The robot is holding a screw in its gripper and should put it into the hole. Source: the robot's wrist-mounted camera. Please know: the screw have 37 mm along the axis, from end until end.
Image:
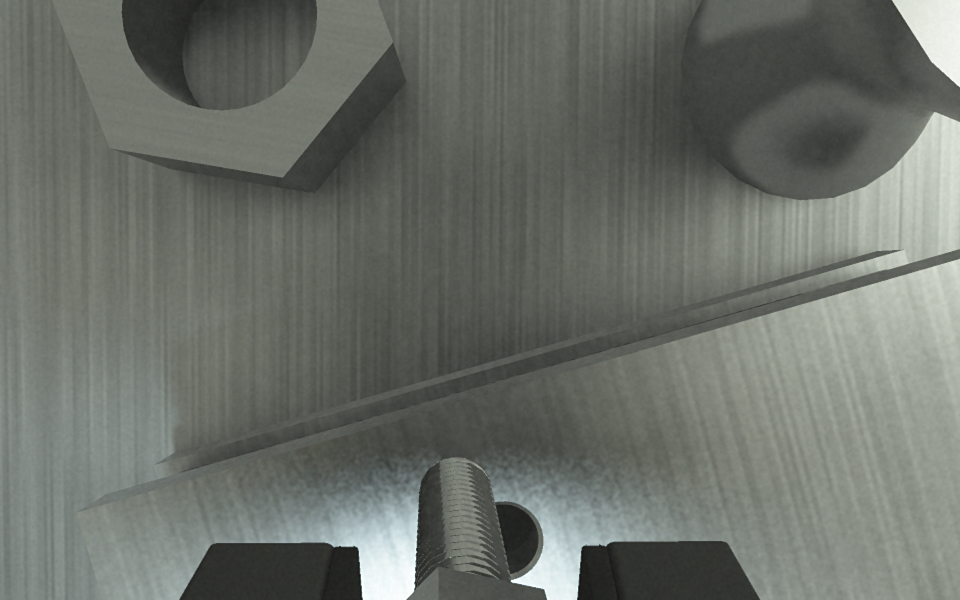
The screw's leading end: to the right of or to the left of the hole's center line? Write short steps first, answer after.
Tip at (455, 491), hole at (503, 541)
Gap along the axis ≈ 7.8 mm
Pushed straight in, it lands at (456, 472)
Its miss has a component of 43.2 px to the left
Scale that way ≈ 8.49 px/mm
Offset = 43.2 / 8.49 = 5.1 mm
Answer: Left
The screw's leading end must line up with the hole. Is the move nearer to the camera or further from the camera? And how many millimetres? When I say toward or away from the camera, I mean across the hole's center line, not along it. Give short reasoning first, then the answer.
Tip at (455, 491), hole at (503, 541)
Gap along the axis ≈ 7.8 mm
Pushed straight in, it lands at (456, 472)
Its miss has a component of 71.2 px nearer to the camera
Scale that way ≈ 8.4 px/mm
Offset = 71.2 / 8.4 = 8.5 mm
Answer: Further, 8.5 mm
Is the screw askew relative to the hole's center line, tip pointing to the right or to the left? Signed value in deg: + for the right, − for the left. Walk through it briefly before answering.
Tip at (455, 491)
20 mm back along its center line: (462, 581)
If it were straight, that would be at (451, 562)
The difference has a component of 10.4 px to the right
At about 12.31 px/mm, that's 10.4 / 12.31 = 0.8 mm
Its tail end leans asin(0.8 / 20) = 2° that way, so its tip points to the left
Answer: -2
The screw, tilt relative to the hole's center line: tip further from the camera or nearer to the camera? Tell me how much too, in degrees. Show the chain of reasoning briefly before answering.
Tip at (455, 491)
20 mm back along its center line: (462, 581)
If it were straight, that would be at (451, 562)
The difference has a component of 20.0 px further from the camera
At about 12.13 px/mm, that's 20.0 / 12.13 = 1.6 mm
Its tail end leans asin(1.6 / 20) = 5° that way, so its tip points nearer to the camera
Answer: Nearer, 5°
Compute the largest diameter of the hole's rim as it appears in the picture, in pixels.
72 px
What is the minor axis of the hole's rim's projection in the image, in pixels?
70 px
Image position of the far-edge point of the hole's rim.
(504, 576)
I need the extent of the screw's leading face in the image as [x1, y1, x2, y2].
[420, 456, 491, 525]
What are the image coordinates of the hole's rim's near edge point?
(501, 505)
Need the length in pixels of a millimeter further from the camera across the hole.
8.4
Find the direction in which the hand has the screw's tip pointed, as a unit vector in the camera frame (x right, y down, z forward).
[-0.06, -0.12, 0.99]
